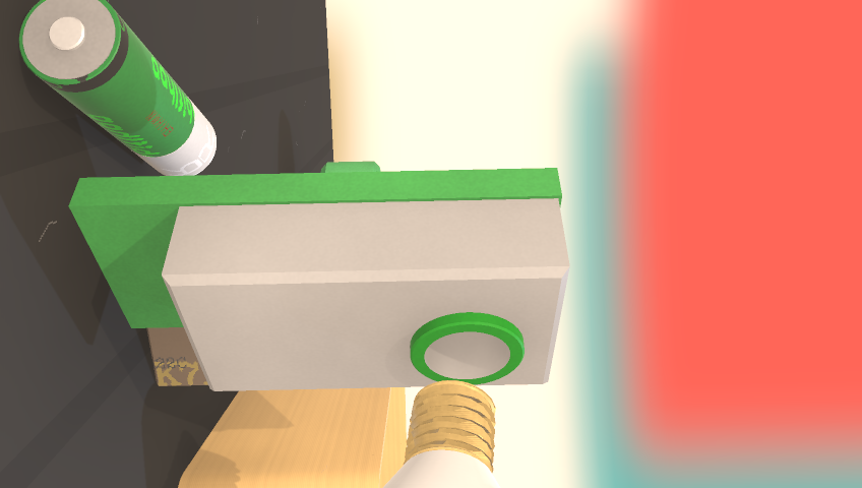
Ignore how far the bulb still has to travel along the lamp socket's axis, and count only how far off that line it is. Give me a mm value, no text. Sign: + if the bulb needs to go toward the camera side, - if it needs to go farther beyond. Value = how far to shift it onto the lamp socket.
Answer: 1.6
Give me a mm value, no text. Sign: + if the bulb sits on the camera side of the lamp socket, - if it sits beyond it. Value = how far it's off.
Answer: -1.6
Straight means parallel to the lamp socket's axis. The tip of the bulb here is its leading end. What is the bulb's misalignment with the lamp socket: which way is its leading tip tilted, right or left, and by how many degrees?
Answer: Right, 6 degrees
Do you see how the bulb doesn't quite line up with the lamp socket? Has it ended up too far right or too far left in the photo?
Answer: It's ended up too far left.
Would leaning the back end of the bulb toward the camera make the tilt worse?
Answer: Yes
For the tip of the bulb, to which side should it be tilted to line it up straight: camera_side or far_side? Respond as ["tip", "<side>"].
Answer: ["tip", "camera_side"]
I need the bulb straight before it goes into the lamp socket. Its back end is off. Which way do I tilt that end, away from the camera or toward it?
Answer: Away from the camera.
